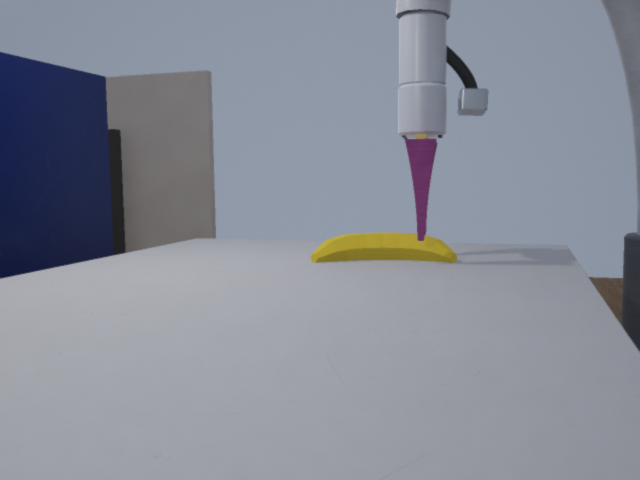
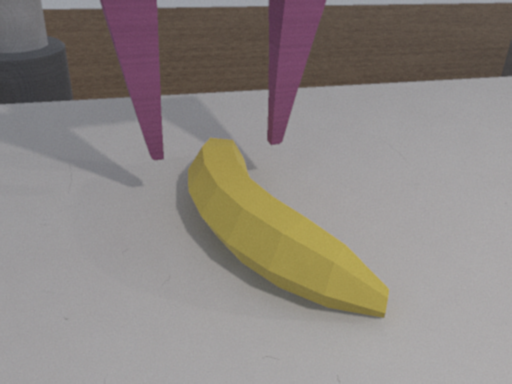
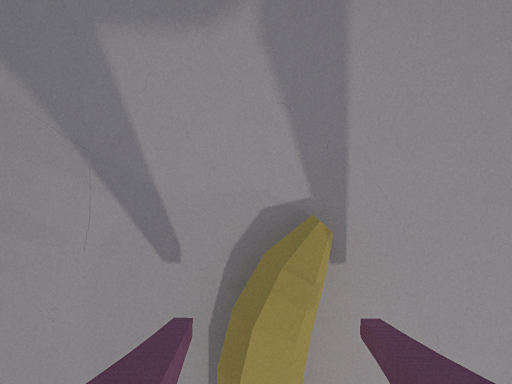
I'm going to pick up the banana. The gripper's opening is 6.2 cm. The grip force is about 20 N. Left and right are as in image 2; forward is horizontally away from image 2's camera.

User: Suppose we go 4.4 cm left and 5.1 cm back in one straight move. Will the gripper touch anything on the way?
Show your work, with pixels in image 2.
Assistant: Path of the gripper's tip: (217, 149) to (117, 192)
Height above the table: 2.6 cm to 2.6 cm
After 2.7 cm, a finger hits the banana at (236, 155).
Answer: Yes
